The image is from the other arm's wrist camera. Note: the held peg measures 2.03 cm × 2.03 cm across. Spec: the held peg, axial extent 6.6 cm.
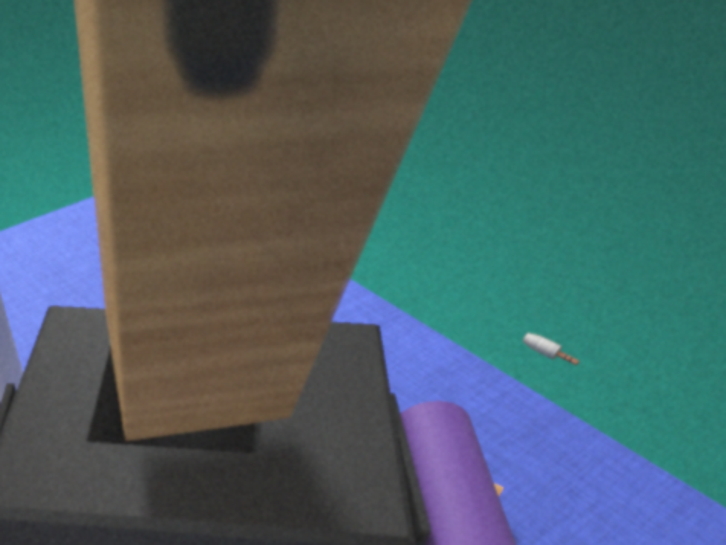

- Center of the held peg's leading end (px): (194, 357)
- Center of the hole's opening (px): (180, 388)
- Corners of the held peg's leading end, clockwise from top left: (104, 301), (254, 284), (289, 417), (126, 440)
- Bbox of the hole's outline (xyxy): [85, 332, 263, 454]
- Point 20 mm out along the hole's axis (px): (180, 264)
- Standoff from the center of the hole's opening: 9 mm
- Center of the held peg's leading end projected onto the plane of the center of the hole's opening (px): (193, 410)
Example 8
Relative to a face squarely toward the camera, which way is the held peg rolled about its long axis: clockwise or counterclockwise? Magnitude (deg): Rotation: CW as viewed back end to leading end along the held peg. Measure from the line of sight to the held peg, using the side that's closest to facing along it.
Counterclockwise, 16°
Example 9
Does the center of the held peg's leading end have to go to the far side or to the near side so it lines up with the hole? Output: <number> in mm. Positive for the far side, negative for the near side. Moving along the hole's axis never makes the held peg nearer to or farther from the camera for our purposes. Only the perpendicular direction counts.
5
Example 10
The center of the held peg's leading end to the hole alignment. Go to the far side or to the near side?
Far side
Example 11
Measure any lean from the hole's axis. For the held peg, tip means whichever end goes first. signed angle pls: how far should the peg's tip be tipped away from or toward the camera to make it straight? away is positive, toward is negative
-18°
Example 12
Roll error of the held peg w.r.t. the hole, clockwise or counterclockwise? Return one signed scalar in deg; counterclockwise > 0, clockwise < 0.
16
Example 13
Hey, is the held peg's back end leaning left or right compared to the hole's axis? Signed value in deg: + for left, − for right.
-3
